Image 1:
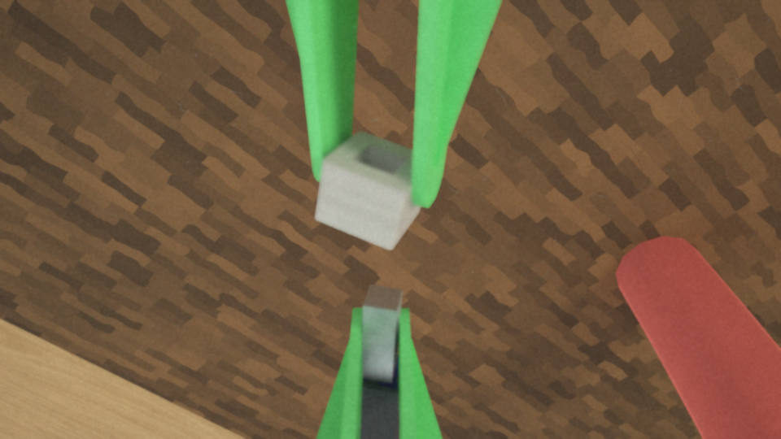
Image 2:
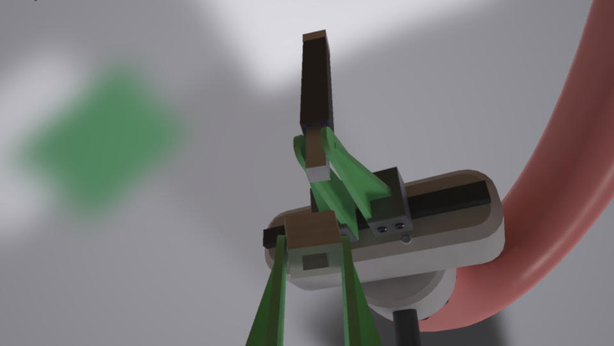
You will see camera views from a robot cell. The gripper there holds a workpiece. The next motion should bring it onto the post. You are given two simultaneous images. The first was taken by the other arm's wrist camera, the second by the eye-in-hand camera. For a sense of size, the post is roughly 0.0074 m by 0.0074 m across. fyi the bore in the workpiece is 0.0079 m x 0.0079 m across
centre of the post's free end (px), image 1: (383, 297)
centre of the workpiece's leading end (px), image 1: (369, 215)
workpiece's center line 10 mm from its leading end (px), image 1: (378, 171)
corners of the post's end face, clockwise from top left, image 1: (370, 284), (402, 289), (397, 311), (362, 305)
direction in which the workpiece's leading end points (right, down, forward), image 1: [-0.19, 0.81, 0.56]
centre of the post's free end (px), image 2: (317, 174)
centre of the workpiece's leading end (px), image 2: (309, 228)
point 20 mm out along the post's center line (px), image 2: (318, 219)
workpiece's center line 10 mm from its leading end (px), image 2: (314, 254)
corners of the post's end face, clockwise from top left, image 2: (305, 168), (326, 165), (330, 179), (310, 182)
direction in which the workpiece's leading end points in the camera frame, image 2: [-0.13, -0.69, 0.71]
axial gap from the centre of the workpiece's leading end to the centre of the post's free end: 0.0215 m
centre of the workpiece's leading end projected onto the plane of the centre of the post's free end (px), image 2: (310, 179)
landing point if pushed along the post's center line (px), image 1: (366, 300)
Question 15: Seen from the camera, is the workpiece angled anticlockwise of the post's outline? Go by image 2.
No
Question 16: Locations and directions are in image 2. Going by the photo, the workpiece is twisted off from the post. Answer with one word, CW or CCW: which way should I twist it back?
CCW
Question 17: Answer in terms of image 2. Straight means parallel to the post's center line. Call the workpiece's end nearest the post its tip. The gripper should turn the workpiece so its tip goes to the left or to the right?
So the tip goes to the right.
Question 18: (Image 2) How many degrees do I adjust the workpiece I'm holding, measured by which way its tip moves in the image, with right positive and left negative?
8.8°
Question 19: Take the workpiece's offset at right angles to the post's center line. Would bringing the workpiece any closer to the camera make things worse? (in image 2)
No
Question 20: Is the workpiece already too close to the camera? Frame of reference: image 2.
No
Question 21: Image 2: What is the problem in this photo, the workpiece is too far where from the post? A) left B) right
A
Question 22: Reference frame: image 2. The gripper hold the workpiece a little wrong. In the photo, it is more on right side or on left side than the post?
Left side
